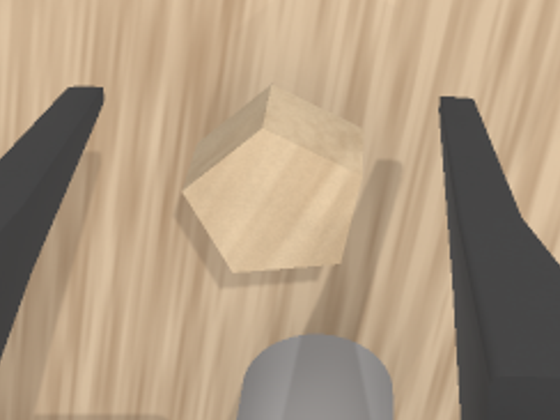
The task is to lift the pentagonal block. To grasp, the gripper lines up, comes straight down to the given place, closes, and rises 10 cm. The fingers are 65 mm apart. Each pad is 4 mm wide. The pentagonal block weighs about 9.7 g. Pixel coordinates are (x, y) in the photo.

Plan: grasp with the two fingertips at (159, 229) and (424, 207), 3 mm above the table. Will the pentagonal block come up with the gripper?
Yes
